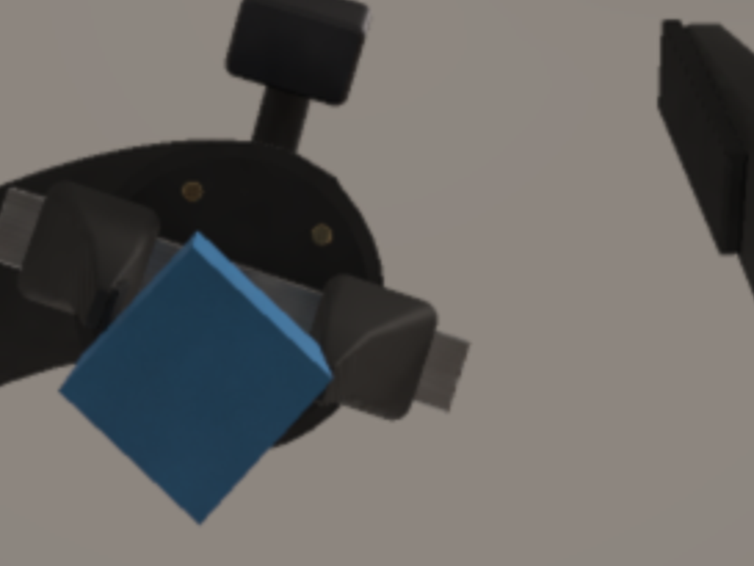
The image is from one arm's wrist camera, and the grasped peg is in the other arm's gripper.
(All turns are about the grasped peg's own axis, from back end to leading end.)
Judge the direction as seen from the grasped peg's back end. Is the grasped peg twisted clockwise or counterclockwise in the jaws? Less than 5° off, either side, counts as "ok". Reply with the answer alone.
Counterclockwise
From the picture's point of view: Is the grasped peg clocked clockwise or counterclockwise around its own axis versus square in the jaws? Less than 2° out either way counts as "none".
Clockwise
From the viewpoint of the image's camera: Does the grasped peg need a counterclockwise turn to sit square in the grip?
Yes
